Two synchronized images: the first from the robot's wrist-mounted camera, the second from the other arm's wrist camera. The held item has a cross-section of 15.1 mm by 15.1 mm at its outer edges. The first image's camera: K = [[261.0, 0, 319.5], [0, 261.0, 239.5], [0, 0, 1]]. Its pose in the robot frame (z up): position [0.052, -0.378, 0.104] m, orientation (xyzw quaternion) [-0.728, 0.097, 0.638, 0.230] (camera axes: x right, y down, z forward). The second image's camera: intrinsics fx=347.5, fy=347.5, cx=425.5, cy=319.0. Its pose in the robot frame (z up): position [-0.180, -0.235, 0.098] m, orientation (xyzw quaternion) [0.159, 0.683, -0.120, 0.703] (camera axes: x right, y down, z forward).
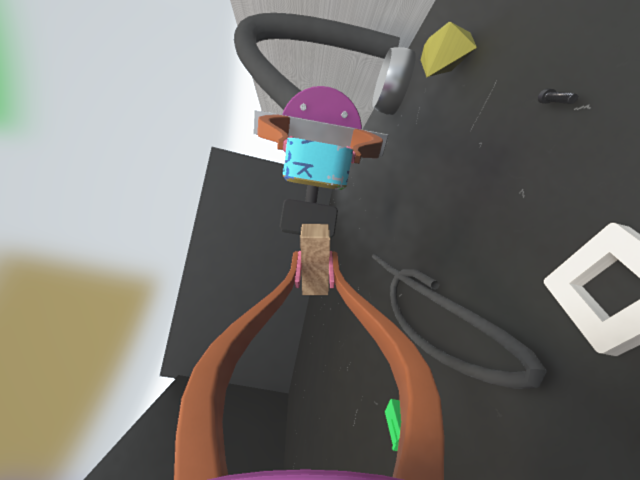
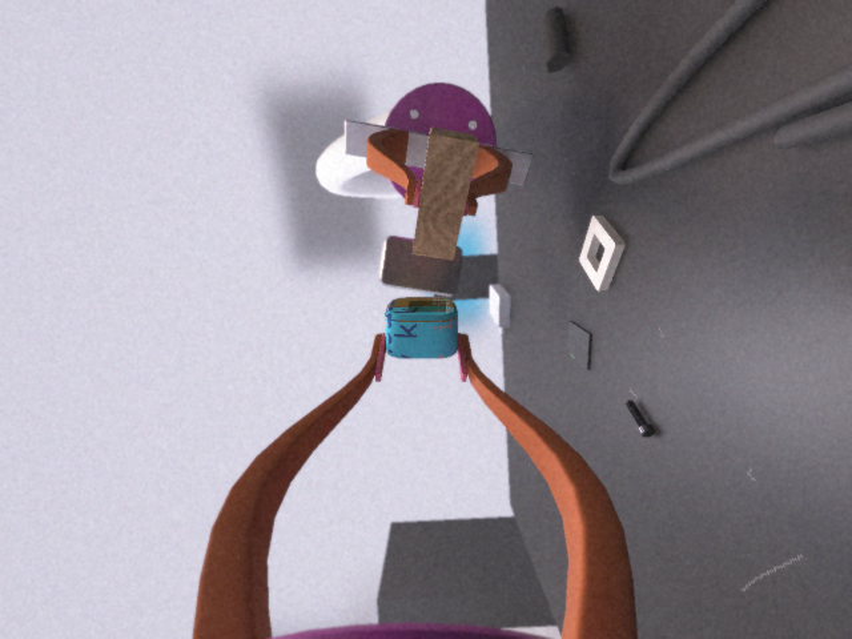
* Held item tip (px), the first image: (315, 230)
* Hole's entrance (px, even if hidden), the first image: (319, 184)
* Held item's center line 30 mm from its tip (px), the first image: (315, 274)
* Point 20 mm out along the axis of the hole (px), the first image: (313, 224)
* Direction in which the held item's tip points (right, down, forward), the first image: [0.01, -0.86, -0.50]
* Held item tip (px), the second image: (432, 249)
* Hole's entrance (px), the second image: (427, 306)
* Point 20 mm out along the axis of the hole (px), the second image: (427, 258)
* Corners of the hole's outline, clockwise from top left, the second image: (409, 300), (446, 300), (448, 312), (407, 312)
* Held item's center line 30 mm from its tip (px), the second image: (448, 165)
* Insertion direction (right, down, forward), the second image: [0.00, 0.94, 0.33]
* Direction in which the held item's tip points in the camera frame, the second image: [-0.16, 0.82, 0.56]
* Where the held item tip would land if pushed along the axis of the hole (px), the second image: (432, 310)
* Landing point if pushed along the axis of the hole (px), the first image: (322, 184)
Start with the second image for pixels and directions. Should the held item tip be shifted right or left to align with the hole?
Left
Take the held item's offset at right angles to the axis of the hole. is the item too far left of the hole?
no
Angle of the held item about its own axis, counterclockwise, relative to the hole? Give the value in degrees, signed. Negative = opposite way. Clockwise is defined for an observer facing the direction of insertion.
0
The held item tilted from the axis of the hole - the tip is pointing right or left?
Left
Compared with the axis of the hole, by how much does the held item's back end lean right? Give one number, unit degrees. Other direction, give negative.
9
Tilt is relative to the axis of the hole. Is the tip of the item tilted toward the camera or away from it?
away
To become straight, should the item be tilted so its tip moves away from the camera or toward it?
It should be tilted so its tip moves toward the camera.
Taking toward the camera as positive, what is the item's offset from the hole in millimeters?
5.8 mm
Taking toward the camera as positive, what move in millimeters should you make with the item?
-5.8 mm
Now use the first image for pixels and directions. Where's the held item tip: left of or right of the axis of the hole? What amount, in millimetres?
Right, 1.6 mm
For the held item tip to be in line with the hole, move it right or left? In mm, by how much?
Left, 1.6 mm
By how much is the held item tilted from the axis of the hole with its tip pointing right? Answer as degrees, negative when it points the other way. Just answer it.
-9
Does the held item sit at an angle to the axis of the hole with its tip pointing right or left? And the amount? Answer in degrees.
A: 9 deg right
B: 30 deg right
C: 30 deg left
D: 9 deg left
D
